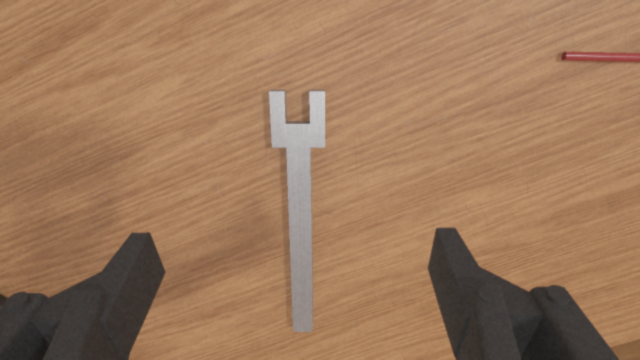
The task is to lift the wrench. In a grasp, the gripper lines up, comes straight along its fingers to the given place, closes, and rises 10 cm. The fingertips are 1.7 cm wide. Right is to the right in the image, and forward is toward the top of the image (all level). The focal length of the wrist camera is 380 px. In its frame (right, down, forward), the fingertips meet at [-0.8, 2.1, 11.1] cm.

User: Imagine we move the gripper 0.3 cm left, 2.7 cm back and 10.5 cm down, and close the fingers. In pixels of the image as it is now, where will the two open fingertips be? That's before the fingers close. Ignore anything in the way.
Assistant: [233, 196] and [372, 194]

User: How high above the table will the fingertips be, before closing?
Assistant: 0.6 cm

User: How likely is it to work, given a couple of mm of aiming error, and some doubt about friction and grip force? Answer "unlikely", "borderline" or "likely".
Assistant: likely

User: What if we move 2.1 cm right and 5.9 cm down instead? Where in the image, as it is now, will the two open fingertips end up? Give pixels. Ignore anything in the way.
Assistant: [260, 181] and [443, 178]

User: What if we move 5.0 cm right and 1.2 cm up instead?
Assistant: [326, 278] and [634, 274]

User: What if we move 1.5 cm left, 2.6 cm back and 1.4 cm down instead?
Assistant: [142, 294] and [368, 291]

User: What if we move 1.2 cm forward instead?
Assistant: [151, 216] and [436, 211]

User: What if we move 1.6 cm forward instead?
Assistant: [150, 205] and [437, 200]

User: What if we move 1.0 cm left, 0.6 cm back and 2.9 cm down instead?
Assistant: [165, 224] and [380, 221]

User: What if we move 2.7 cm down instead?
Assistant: [188, 213] and [411, 209]
